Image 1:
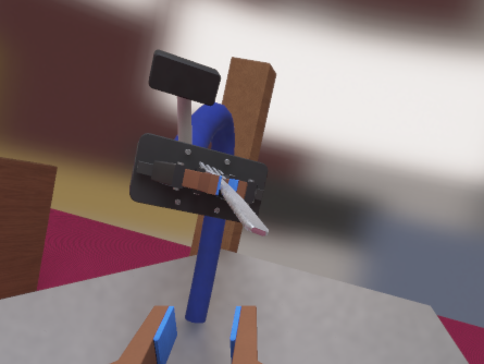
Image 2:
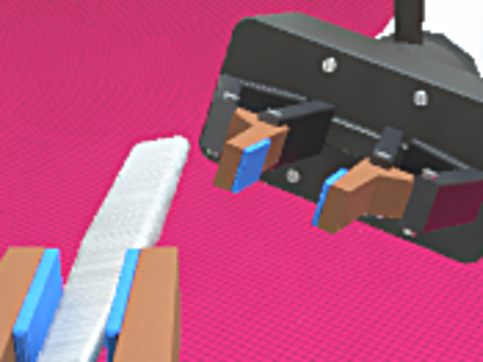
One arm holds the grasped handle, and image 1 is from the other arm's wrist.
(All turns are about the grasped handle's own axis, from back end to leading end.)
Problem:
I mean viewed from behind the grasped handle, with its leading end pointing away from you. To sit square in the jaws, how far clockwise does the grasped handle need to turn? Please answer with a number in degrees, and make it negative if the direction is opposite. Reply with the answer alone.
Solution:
10.0
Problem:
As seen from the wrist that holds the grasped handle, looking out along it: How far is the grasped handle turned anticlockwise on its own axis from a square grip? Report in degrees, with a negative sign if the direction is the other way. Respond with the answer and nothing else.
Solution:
10.0
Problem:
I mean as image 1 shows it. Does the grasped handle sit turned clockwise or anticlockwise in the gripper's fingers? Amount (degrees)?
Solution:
Clockwise, 10.0 degrees
